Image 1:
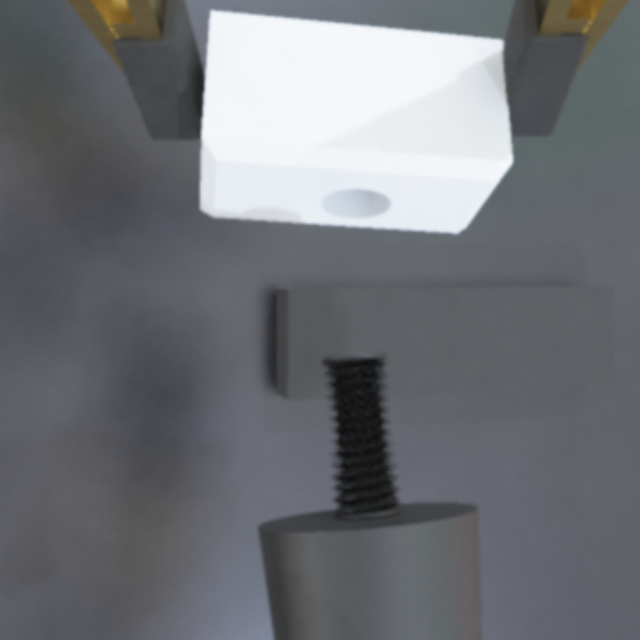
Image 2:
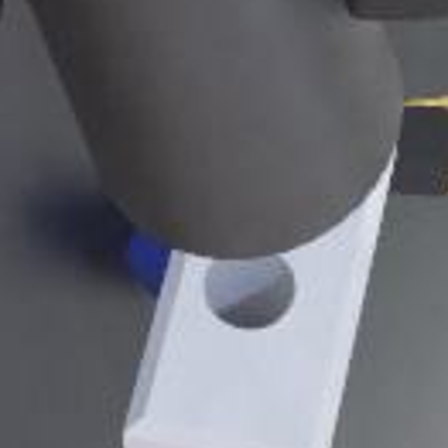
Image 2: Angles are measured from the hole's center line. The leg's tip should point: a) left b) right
a

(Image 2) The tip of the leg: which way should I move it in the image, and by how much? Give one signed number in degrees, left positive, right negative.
11°

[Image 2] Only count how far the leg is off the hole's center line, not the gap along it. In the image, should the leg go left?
Yes

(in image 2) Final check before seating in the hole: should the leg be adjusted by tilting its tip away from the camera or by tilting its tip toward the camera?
It should be adjusted by tilting its tip 5° toward the camera.

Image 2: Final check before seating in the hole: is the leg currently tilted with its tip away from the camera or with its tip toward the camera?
It is tilted with its tip 5° away from the camera.

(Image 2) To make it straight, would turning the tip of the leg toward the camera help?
Yes
